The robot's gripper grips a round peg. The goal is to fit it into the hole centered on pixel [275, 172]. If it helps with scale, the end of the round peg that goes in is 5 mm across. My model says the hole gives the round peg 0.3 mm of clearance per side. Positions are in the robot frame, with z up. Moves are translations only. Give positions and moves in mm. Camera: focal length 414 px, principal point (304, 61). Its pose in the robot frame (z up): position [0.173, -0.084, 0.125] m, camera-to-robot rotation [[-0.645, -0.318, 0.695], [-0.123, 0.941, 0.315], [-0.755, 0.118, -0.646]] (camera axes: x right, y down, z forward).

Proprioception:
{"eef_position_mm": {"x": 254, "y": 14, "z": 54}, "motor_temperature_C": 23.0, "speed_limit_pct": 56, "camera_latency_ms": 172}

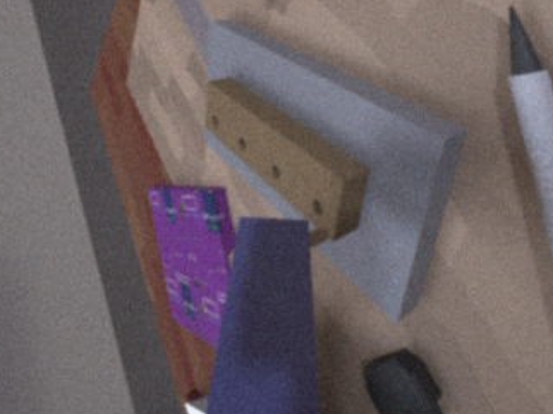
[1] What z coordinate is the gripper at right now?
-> 54
